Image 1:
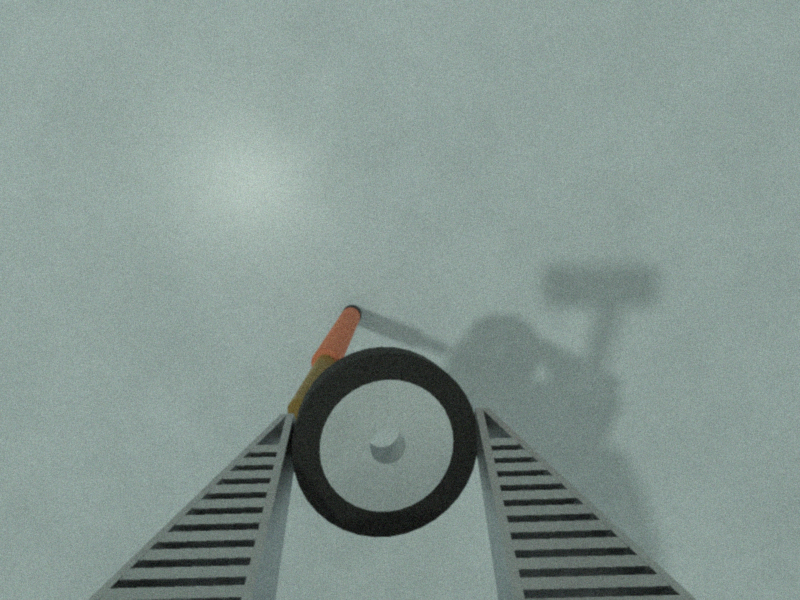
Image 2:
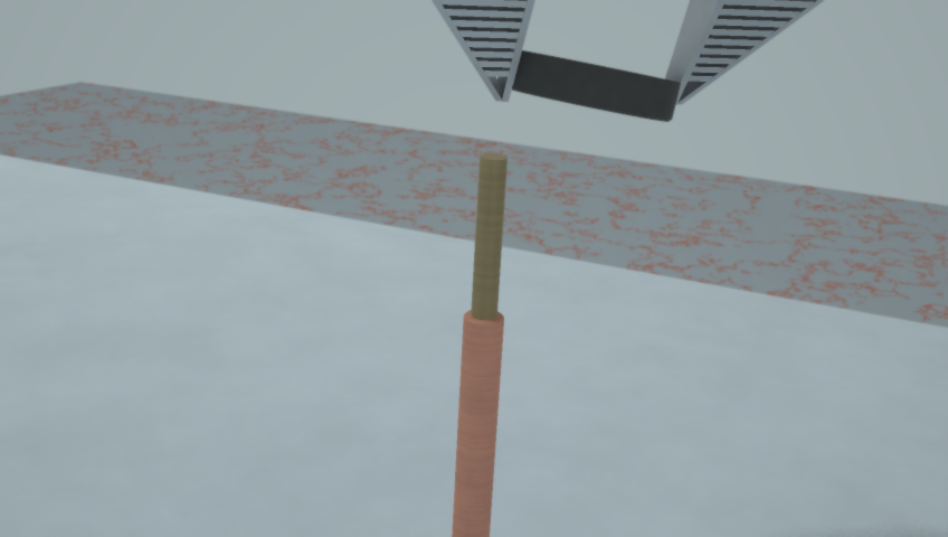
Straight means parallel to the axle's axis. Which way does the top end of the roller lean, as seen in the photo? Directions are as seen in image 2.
Right
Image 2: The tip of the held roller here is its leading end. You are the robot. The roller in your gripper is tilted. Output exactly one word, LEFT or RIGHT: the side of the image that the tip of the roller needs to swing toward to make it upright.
RIGHT
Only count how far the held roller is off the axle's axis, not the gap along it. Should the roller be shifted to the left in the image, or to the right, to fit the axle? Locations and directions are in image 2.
It should be shifted to the left.
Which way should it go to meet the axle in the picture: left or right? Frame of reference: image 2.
Left
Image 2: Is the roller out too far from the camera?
Yes
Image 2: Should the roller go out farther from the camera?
No
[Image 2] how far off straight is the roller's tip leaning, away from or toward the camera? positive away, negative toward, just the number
-8.1°
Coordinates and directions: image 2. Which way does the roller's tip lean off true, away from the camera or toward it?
Toward
